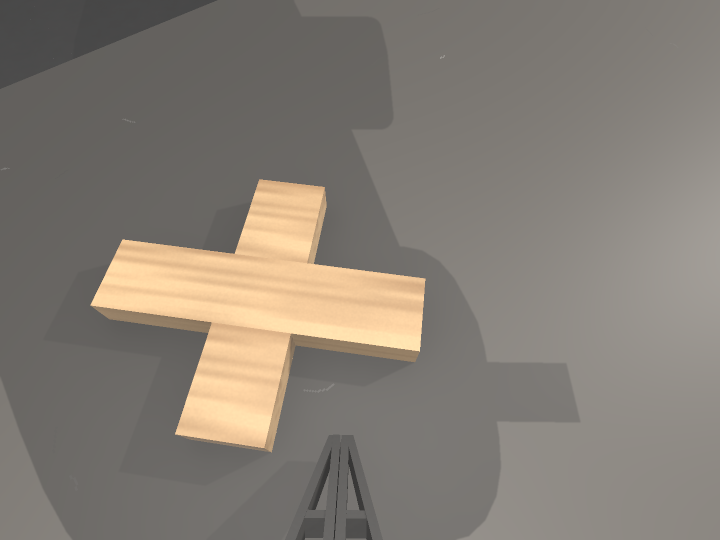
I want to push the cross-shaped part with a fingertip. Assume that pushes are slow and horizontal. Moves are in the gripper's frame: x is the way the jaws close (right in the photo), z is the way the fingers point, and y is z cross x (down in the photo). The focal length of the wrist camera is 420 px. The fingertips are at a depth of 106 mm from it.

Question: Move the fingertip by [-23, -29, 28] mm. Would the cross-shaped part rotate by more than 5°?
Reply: No

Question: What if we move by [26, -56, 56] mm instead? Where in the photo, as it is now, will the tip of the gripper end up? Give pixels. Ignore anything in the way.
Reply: [423, 197]

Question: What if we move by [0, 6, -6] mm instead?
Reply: [340, 479]
